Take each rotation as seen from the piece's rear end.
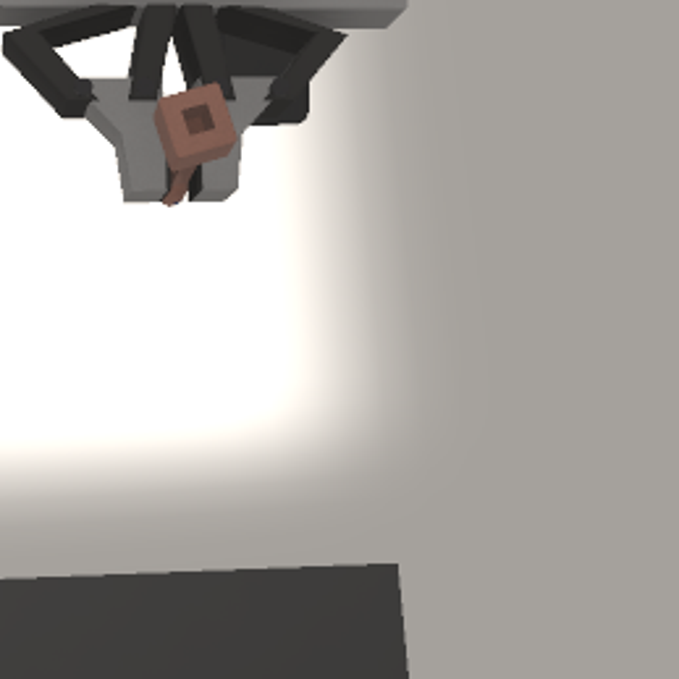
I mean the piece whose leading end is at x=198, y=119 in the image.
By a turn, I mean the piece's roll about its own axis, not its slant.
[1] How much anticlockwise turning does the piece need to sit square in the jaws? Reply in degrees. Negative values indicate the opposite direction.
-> 16

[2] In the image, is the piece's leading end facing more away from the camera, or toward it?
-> Toward
